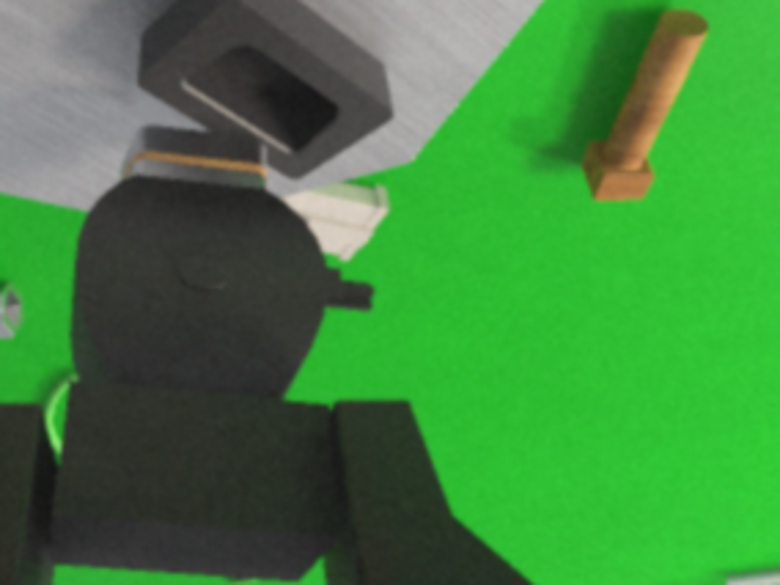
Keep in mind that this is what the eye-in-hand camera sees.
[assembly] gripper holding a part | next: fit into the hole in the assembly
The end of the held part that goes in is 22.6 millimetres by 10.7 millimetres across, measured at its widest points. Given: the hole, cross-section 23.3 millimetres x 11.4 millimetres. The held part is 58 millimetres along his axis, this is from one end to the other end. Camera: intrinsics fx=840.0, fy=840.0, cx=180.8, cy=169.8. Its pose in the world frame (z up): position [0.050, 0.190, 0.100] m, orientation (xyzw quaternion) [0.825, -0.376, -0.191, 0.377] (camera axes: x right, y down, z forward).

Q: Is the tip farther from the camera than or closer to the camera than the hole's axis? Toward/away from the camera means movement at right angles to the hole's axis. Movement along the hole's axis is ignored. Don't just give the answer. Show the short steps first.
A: Tip at [196, 152], hole at [267, 99]
Gap along the axis ≈ 0.2 mm
Pushed straight in, it lands at [196, 151]
Its miss has a component of 51.0 px farther from the camera
Scale that way ≈ 4.62 px/mm
Offset = 51.0 / 4.62 = 11.0 mm
Answer: Farther
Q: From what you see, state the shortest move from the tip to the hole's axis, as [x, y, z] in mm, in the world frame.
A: [15.2, -0.1, 0.0]
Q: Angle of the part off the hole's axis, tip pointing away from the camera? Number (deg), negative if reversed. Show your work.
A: If it were straight, the part would be seen about 49° from end-on
It's seen about 49° from end-on
Its tail end leans 49 - 49 = 0°
Answer: 0
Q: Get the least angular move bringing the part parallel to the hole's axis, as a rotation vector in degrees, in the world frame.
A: [0, 0, 0]
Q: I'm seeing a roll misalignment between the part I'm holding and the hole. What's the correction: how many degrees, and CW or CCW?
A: 32° CW
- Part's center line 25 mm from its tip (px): [193, 292]
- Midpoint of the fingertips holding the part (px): [187, 445]
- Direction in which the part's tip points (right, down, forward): [0.03, -0.76, 0.64]
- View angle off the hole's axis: 45°
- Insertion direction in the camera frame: [0.03, -0.76, 0.64]
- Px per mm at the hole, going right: 7.0
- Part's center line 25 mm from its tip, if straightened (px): [193, 292]
